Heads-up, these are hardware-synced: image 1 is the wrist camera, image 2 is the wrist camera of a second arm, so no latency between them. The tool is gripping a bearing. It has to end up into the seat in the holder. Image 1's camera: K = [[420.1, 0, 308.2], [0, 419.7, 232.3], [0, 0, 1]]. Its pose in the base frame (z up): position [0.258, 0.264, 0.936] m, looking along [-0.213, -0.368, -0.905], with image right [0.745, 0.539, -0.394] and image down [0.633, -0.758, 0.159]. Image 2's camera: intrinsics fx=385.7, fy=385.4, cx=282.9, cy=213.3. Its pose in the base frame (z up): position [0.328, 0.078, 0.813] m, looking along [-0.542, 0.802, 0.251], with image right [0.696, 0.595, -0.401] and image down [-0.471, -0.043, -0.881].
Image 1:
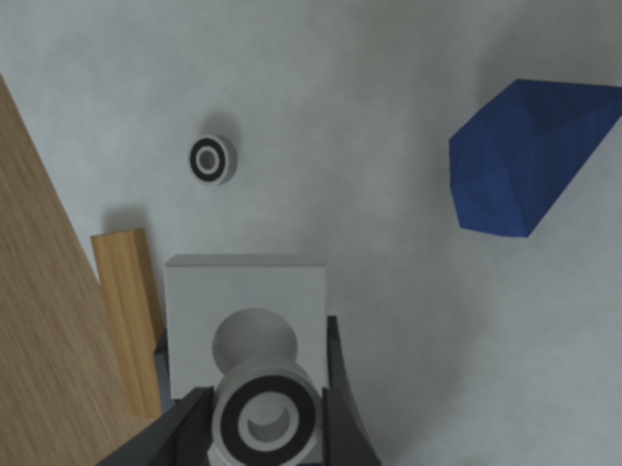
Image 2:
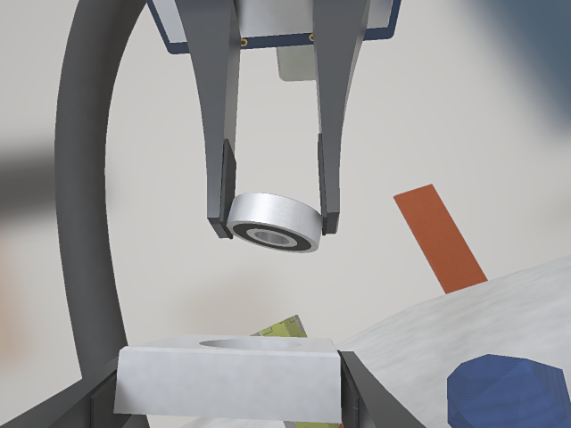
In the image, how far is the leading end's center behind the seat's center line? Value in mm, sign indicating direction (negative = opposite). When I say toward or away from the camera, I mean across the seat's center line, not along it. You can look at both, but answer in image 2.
-2.9
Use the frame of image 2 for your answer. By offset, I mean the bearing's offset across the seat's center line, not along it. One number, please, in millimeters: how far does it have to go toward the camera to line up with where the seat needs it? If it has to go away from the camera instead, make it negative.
-2.9 mm
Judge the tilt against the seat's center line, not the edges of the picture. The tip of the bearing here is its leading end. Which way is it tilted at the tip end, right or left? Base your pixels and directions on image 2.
left
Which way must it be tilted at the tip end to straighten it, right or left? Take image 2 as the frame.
right
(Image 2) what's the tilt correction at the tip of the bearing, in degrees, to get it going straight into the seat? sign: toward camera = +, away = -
-5°
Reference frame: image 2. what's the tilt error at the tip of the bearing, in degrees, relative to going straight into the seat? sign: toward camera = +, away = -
+5°
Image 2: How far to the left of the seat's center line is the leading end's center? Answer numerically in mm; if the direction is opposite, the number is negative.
-5.6
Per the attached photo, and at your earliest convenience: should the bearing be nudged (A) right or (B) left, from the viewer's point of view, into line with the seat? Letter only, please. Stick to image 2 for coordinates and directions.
B
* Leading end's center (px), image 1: (264, 405)
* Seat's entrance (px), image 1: (255, 348)
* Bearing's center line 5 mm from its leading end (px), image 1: (267, 414)
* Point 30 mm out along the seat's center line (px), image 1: (245, 394)
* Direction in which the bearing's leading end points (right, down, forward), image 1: [-0.22, -0.07, 0.97]
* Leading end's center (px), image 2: (271, 238)
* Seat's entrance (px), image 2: (250, 343)
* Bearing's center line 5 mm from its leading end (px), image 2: (275, 223)
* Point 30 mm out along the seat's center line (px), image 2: (254, 246)
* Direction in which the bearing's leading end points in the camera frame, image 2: [-0.22, 0.92, -0.32]
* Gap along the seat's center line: 32.5 mm
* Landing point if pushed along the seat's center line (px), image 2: (268, 344)
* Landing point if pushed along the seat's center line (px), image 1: (271, 354)
